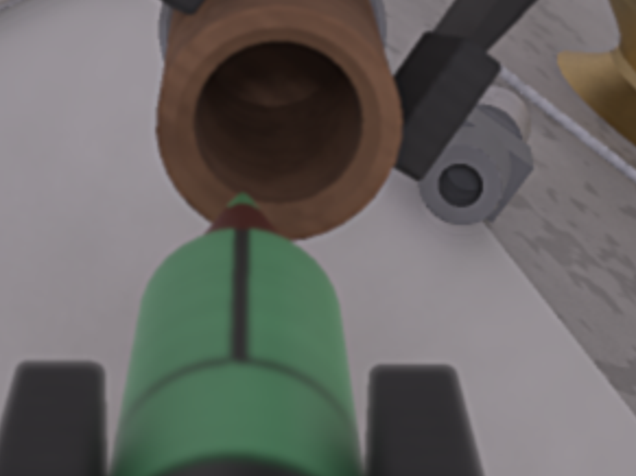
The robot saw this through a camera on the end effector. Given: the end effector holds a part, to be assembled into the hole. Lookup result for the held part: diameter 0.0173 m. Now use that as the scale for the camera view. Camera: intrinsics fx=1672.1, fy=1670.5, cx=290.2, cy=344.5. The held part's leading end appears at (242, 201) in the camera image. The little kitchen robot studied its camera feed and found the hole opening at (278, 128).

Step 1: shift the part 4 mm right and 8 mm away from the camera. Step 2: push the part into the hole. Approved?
Not yet. That move goes the wrong way. Tilt the part's back end 3.7° away from the camera, pivoting on its leading end. Shift the part 4 mm right and 8 mm towards the camera. Then slide it straight in.
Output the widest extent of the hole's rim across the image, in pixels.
171
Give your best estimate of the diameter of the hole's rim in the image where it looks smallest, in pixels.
164
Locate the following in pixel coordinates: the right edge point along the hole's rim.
(364, 126)
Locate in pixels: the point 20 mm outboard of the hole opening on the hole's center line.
(282, 193)
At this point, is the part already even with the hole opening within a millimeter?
Yes
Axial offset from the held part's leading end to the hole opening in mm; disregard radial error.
0 mm
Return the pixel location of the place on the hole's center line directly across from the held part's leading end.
(278, 129)
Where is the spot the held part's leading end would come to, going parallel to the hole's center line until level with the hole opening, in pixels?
(242, 200)
